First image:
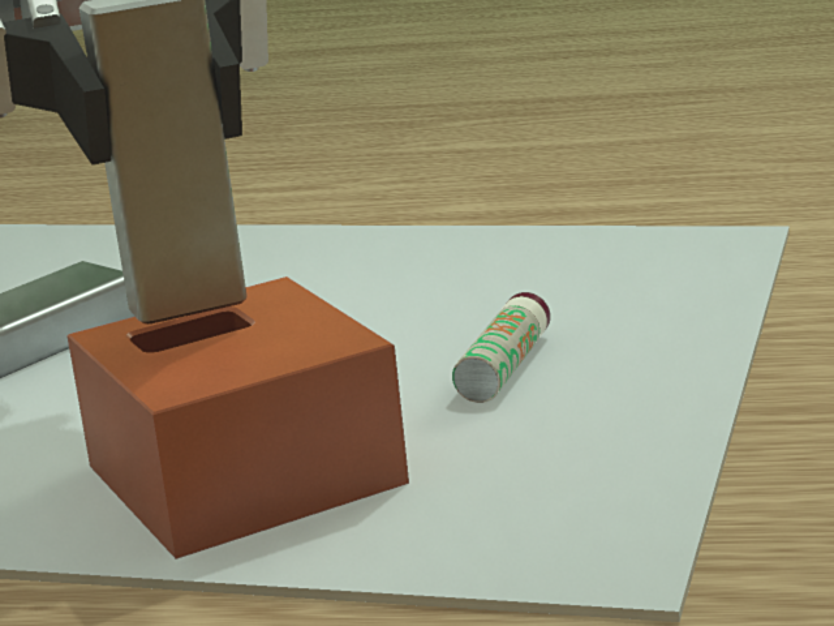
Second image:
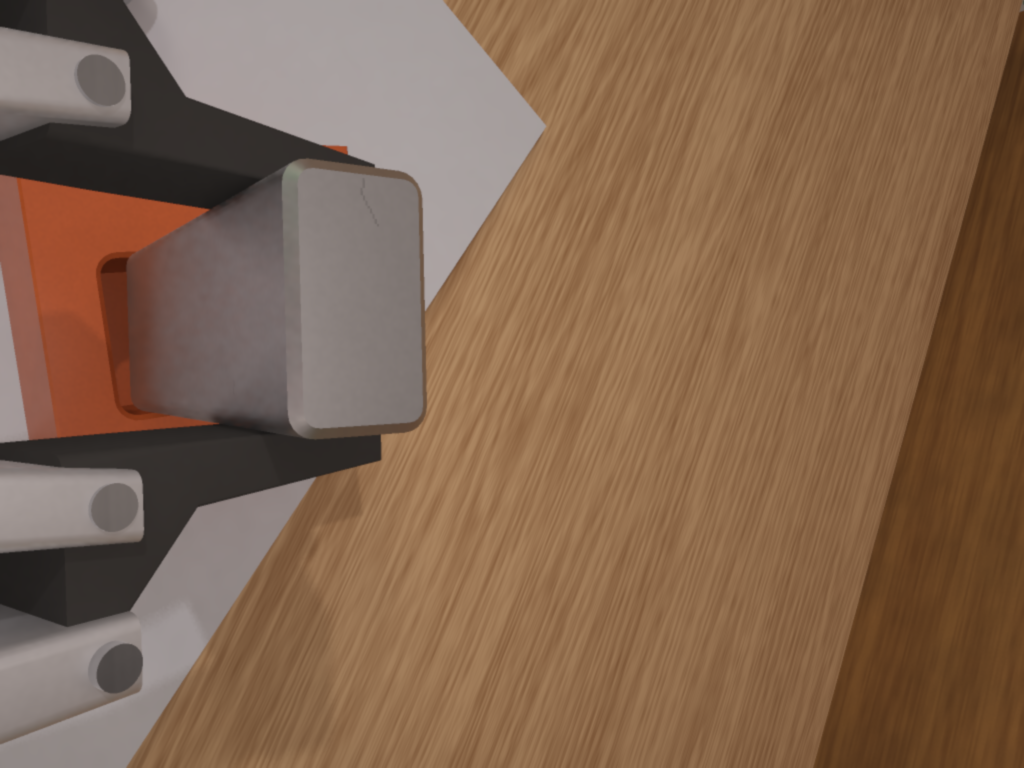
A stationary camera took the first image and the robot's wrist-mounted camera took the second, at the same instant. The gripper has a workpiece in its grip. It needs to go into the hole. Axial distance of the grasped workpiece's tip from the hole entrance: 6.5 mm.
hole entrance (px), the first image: (190, 329)
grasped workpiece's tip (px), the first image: (188, 306)
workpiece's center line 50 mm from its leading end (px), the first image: (159, 119)
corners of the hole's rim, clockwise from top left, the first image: (125, 334), (229, 306), (255, 324), (148, 353)
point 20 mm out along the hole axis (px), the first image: (179, 257)
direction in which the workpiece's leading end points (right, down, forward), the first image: [0.10, 0.94, 0.33]
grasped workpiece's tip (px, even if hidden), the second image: (174, 331)
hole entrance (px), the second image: (159, 334)
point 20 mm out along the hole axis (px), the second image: (190, 329)
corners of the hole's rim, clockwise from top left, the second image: (99, 258), (193, 254), (214, 403), (122, 417)
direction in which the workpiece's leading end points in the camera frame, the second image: [-0.58, -0.01, 0.82]
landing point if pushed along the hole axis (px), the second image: (164, 333)
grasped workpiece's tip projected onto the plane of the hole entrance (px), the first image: (191, 330)
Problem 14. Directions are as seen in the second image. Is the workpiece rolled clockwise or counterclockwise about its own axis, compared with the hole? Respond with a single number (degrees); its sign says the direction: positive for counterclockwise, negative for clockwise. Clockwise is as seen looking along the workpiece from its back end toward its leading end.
-6
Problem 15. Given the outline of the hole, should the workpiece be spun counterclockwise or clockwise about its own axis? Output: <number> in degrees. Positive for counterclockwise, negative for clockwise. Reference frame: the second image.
6
